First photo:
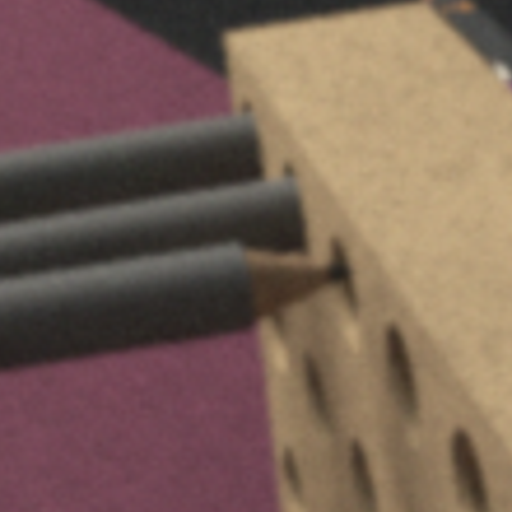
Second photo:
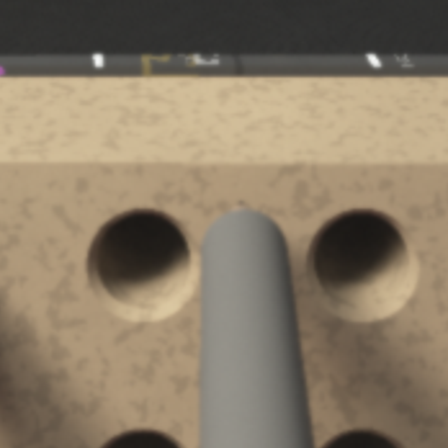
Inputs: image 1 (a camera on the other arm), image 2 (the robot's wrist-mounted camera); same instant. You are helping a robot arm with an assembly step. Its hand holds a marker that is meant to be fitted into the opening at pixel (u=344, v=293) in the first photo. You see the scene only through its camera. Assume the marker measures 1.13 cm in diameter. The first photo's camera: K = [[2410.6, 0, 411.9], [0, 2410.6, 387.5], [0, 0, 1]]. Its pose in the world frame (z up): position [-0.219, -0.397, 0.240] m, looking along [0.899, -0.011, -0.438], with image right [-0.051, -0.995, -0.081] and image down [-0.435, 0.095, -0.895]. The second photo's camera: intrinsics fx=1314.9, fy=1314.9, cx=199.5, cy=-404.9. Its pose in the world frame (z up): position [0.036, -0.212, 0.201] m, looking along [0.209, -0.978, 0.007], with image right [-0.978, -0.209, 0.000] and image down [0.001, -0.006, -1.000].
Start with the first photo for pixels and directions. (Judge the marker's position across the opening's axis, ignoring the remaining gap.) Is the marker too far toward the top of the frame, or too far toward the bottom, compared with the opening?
Too far toward the top
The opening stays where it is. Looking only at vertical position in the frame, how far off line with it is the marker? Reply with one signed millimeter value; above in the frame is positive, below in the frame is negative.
+3 mm
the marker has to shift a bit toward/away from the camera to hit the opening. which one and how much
away, 16 mm
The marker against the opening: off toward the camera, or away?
toward the camera
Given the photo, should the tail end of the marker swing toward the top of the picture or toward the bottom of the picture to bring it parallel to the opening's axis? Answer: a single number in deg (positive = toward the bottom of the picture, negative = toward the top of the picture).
1
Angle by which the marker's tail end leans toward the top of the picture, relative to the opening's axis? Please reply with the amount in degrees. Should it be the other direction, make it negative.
1
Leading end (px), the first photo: (352, 270)
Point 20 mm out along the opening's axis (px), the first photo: (201, 319)
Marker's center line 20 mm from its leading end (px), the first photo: (200, 295)
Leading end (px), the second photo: (241, 205)
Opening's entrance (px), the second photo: (143, 265)
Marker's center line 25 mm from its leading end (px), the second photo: (247, 296)
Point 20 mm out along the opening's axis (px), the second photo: (136, 345)
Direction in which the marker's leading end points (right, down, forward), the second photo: [0.00, 0.02, 1.00]
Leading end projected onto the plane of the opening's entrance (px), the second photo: (240, 200)
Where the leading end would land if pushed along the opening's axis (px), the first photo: (363, 268)
